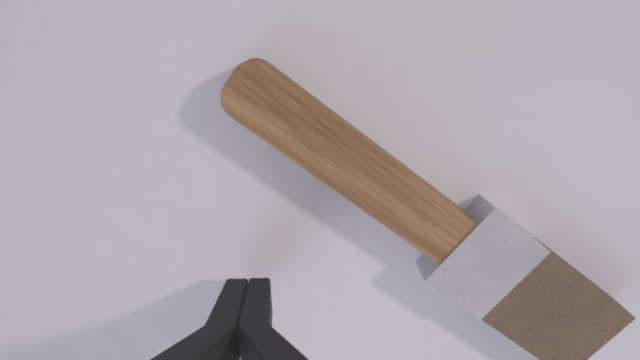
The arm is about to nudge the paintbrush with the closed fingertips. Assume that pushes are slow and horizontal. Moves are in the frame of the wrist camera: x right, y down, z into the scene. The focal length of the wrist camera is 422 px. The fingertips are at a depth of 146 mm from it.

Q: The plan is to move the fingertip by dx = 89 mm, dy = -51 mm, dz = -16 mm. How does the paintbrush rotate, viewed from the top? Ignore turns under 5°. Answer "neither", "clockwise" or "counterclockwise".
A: clockwise

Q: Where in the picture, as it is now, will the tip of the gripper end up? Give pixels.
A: [528, 145]

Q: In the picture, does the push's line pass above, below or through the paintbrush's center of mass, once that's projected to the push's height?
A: Above it
